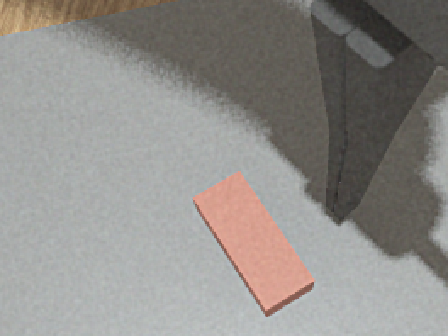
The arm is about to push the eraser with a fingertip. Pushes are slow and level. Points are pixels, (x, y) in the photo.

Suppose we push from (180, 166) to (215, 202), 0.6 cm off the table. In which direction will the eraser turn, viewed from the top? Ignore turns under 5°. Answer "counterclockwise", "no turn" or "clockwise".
no turn
